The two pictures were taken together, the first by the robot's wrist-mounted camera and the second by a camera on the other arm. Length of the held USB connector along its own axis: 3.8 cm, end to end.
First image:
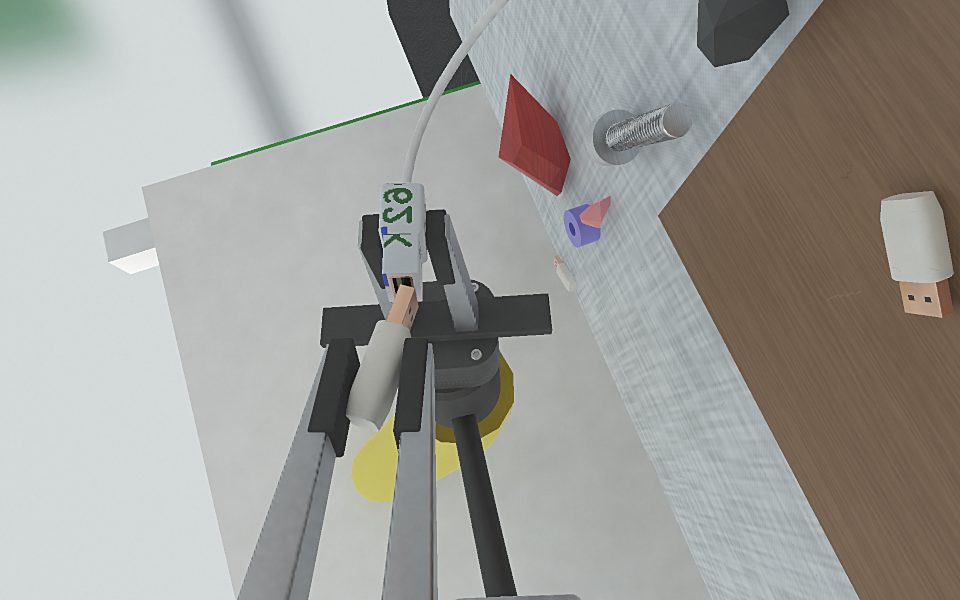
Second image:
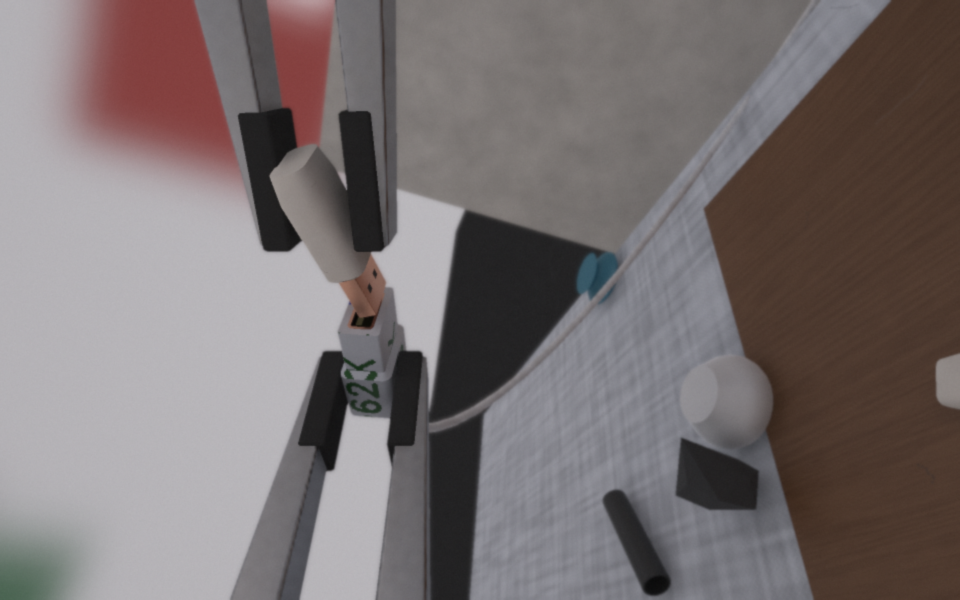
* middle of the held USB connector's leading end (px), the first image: [409, 295]
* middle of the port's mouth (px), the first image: [403, 288]
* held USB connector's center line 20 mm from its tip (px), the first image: [386, 358]
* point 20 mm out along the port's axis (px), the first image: [401, 352]
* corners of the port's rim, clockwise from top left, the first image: [391, 277], [409, 277], [413, 297], [396, 298]
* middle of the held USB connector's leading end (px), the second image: [373, 300]
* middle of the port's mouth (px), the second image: [366, 309]
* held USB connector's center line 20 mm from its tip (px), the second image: [336, 233]
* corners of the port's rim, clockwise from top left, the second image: [362, 292], [382, 293], [370, 327], [349, 326]
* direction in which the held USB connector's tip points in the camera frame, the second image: [0.30, 0.73, 0.62]
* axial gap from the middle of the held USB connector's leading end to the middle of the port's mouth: 2.7 mm
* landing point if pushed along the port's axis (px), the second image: [375, 308]
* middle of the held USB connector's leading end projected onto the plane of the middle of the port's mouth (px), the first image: [409, 287]

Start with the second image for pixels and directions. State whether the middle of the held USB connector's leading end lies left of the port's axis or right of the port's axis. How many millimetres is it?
2.1 mm right

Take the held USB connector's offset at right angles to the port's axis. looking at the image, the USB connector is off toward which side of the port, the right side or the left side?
the right side

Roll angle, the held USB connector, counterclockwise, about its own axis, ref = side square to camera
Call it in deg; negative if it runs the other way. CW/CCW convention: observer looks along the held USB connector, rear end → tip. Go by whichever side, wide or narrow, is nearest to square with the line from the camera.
-31

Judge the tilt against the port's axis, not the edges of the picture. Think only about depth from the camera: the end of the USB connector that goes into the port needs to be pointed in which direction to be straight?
Away from the camera

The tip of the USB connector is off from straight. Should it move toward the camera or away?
away

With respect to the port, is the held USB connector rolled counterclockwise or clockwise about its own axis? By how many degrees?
0°

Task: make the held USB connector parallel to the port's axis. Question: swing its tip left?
yes

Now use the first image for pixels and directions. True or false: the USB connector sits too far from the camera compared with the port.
False

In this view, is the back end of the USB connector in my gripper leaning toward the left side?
Yes

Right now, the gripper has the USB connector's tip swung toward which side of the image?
Right
